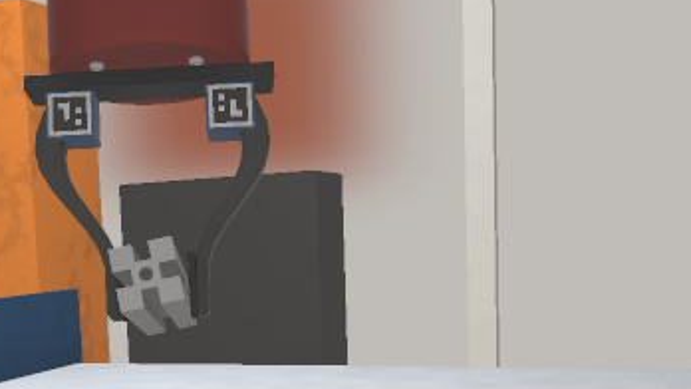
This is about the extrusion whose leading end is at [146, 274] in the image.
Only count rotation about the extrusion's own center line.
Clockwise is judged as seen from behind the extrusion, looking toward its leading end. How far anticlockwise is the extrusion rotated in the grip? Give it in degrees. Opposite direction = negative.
-9.8
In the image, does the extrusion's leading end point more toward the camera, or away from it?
Toward
